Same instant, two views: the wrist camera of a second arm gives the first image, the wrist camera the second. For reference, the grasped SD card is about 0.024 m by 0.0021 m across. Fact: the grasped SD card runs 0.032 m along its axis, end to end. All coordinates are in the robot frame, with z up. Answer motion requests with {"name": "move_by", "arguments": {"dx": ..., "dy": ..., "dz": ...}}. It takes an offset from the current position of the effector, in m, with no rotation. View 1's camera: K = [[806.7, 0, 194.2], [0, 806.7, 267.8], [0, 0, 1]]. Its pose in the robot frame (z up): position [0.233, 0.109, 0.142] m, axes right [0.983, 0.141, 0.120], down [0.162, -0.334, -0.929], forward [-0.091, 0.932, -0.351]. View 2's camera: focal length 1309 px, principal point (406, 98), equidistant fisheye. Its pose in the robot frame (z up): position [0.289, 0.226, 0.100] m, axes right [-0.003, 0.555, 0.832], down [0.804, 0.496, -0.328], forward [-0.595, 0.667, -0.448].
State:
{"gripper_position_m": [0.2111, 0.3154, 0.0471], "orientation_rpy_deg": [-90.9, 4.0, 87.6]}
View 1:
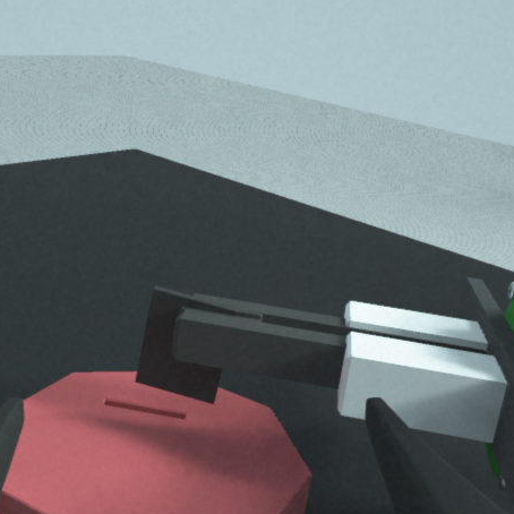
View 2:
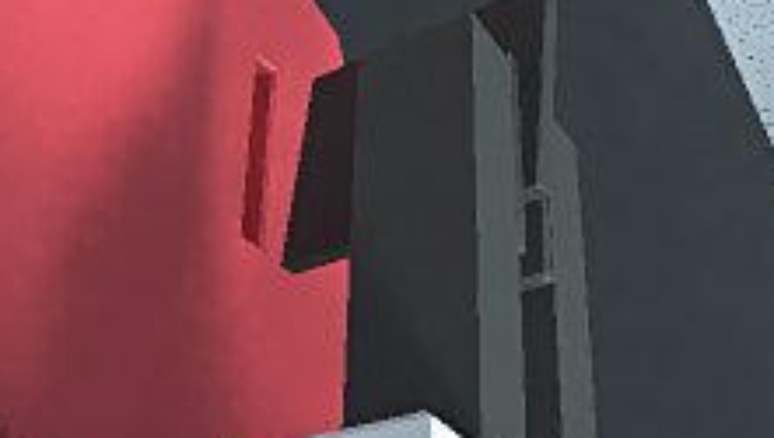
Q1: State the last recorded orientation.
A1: [-90.9, 4.0, 87.6]
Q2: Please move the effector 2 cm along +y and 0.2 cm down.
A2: {"name": "move_by", "arguments": {"dx": 0.0000, "dy": 0.0200, "dz": -0.0020}}
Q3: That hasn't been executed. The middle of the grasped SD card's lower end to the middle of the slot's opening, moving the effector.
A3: {"name": "move_by", "arguments": {"dx": -0.0088, "dy": 0.0035, "dz": -0.0095}}
